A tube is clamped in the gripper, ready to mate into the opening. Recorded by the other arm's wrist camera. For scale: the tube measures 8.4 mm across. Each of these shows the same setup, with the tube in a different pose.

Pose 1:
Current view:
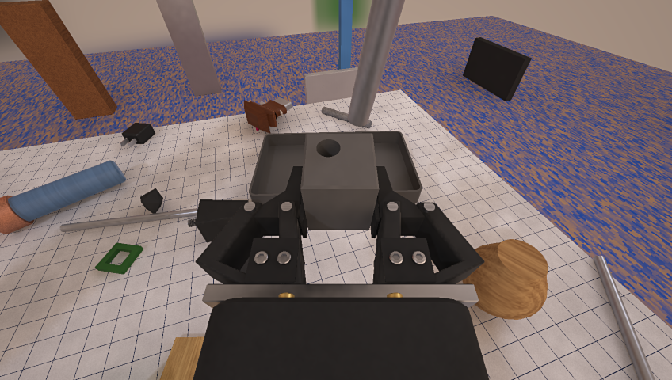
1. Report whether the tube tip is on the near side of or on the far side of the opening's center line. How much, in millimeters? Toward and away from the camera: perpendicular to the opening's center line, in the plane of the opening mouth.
6.5 mm to the far side
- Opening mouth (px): [328, 147]
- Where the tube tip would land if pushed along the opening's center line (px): [356, 137]
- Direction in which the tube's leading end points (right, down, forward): [-0.13, 0.53, 0.84]
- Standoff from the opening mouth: 10.0 mm

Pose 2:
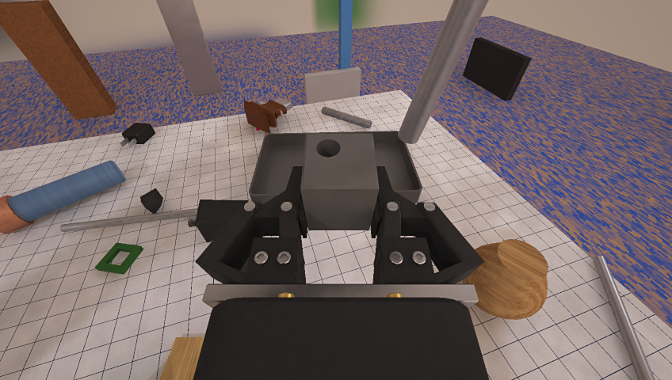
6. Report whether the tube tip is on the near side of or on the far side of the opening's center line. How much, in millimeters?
6.4 mm to the far side
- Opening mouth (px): [328, 147]
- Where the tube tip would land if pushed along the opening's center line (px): [405, 145]
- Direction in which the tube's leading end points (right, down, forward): [-0.15, 0.63, 0.76]
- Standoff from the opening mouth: 5.1 mm
